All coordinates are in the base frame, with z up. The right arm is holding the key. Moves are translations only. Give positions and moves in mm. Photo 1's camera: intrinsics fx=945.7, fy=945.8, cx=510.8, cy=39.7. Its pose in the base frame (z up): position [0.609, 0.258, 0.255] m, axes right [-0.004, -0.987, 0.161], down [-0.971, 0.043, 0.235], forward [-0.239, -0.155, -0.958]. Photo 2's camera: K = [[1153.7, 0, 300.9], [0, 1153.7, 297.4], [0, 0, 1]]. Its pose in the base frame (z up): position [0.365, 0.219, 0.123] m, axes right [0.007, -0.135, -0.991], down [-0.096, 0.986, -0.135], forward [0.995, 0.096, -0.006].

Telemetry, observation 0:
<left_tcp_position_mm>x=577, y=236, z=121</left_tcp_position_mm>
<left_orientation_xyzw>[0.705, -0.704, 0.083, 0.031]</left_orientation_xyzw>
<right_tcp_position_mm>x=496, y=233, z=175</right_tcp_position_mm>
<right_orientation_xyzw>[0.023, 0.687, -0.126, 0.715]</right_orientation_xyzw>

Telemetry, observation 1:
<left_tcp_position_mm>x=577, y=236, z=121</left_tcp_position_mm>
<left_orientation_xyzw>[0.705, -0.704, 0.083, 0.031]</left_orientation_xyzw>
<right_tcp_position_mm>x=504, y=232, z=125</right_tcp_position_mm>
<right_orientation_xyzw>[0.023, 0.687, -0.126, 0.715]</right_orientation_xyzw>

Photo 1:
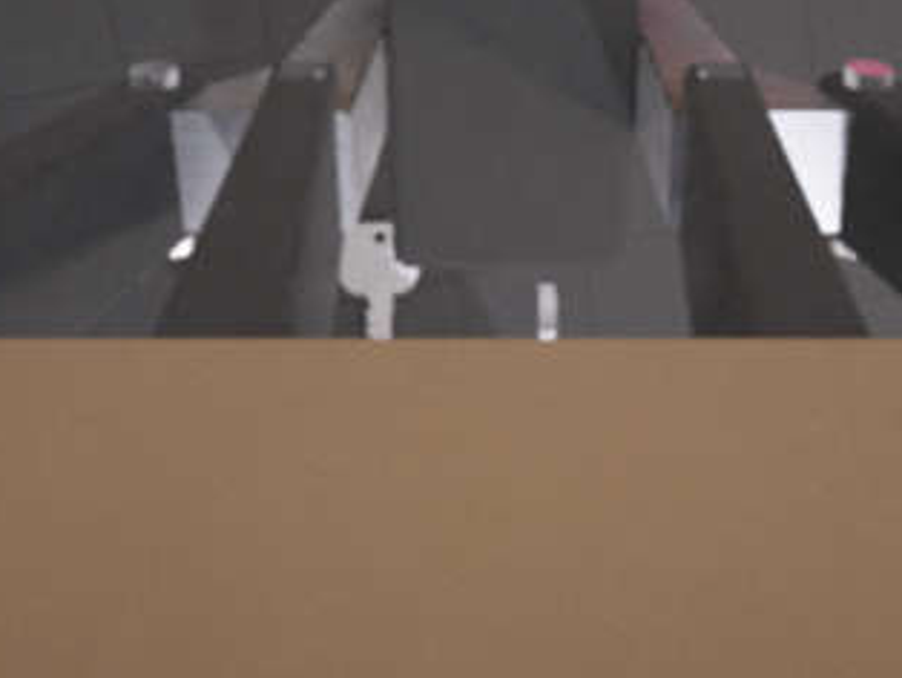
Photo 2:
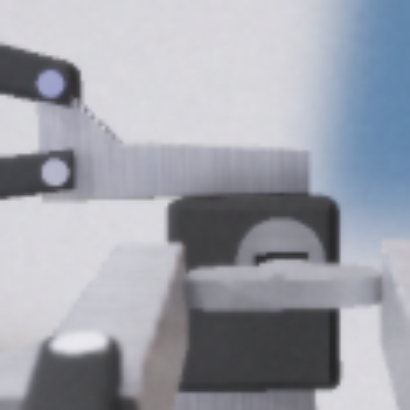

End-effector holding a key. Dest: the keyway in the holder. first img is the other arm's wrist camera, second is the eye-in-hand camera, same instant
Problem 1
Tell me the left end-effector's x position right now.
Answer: 577

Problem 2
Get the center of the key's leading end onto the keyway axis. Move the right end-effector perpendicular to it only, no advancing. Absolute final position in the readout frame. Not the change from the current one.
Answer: x=504, y=232, z=125

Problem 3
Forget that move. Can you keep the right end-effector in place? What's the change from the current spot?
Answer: x=0, y=0, z=0

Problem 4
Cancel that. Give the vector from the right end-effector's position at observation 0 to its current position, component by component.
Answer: x=8, y=-1, z=-50
